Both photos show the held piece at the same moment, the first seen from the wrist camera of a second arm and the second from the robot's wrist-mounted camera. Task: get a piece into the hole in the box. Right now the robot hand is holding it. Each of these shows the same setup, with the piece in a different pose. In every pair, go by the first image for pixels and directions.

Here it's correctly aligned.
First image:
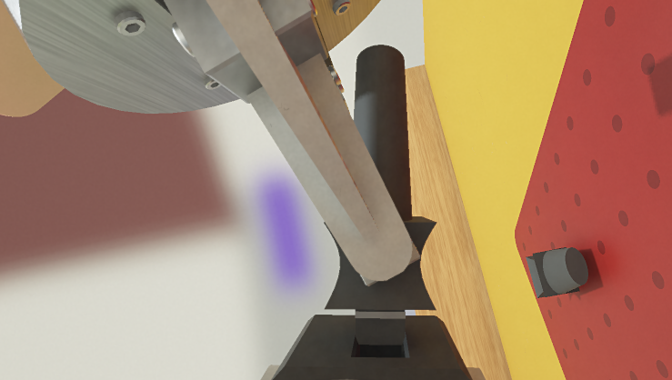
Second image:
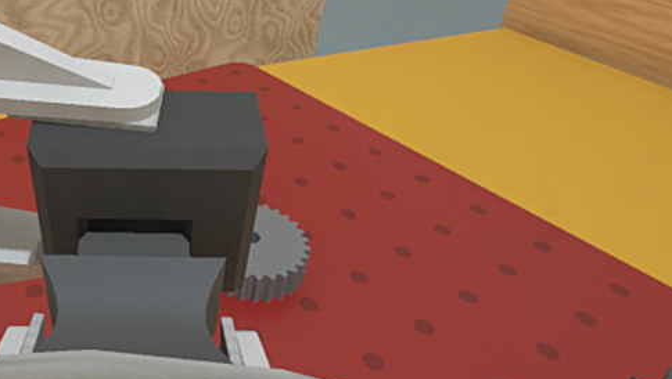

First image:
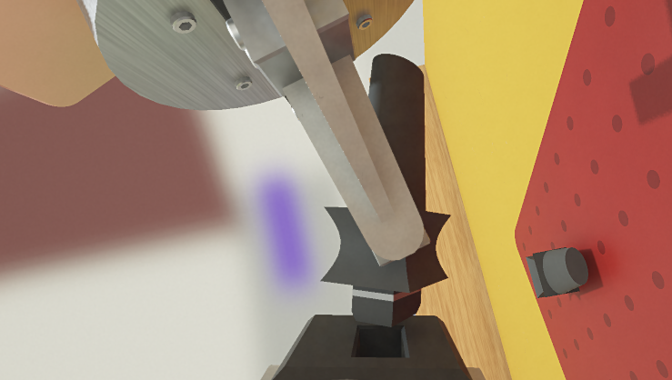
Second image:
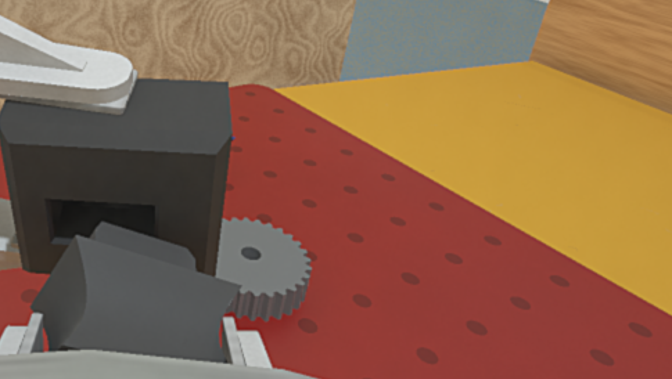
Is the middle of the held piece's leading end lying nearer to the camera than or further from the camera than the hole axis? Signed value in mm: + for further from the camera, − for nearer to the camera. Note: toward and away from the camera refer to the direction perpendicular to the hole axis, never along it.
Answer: 6
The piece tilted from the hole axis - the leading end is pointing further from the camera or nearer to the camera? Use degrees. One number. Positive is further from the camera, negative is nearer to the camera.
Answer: -3
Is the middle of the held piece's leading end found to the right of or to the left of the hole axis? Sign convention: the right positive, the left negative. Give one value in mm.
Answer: 2

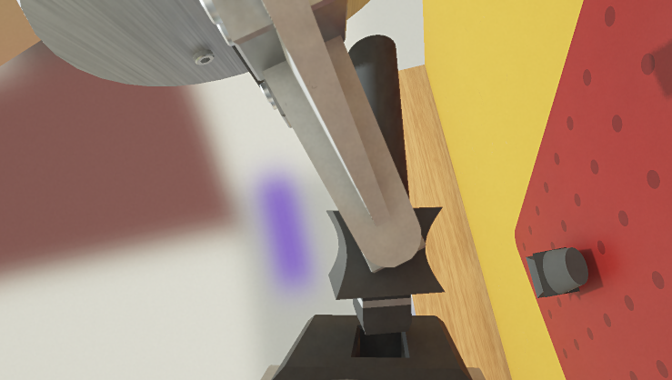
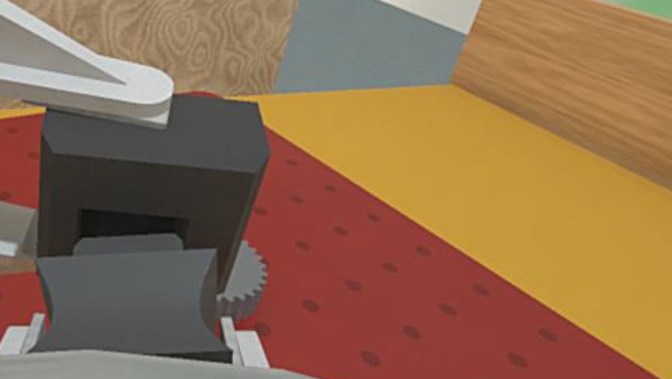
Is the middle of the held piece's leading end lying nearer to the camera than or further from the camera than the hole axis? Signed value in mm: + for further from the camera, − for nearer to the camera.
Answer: 0
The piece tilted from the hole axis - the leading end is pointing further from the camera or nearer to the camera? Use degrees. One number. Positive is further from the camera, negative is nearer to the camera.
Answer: -1
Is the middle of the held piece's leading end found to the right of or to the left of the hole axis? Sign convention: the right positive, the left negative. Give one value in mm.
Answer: 0

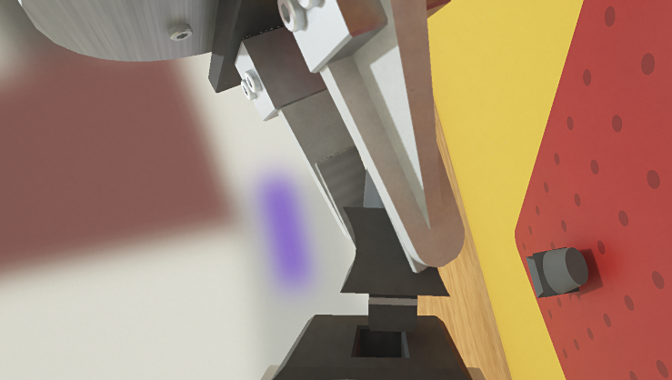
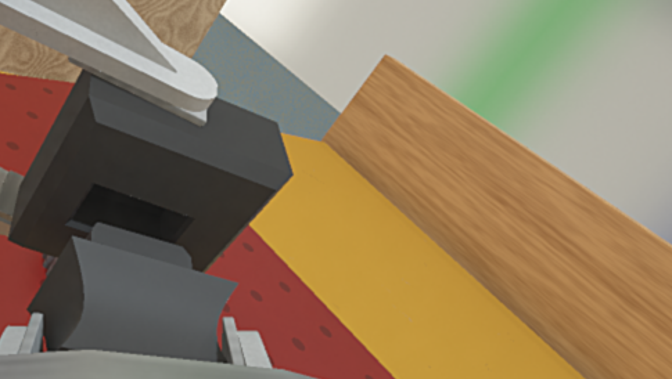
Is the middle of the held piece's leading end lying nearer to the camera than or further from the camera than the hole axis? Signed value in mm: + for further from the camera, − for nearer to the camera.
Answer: 1
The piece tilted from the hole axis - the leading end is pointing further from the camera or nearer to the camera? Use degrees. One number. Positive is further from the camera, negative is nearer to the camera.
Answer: -1
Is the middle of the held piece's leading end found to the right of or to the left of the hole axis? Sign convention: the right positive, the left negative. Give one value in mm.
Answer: 2

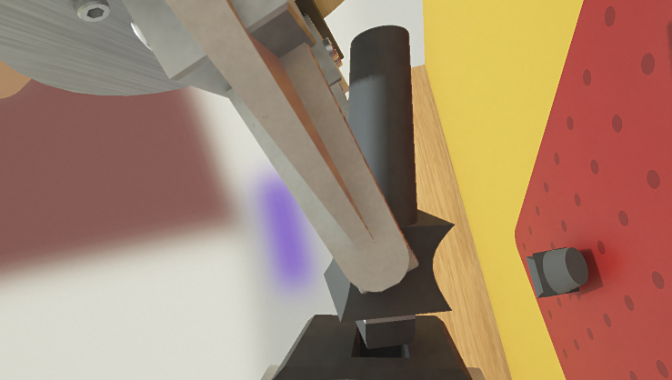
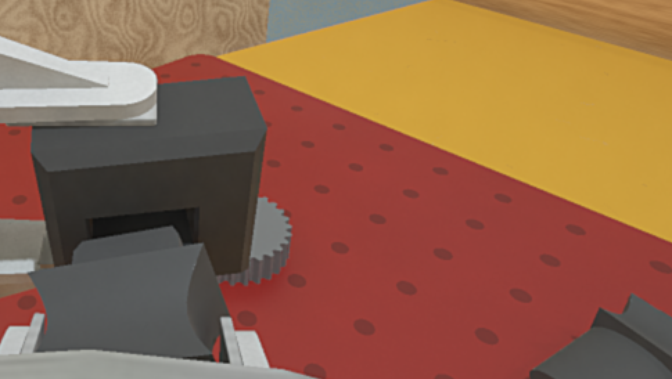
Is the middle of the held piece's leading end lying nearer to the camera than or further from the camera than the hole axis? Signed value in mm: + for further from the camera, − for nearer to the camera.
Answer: -2
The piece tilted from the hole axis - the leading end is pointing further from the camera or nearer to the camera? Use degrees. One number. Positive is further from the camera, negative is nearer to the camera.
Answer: 7
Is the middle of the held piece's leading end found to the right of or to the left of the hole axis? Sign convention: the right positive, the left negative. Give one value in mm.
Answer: 0
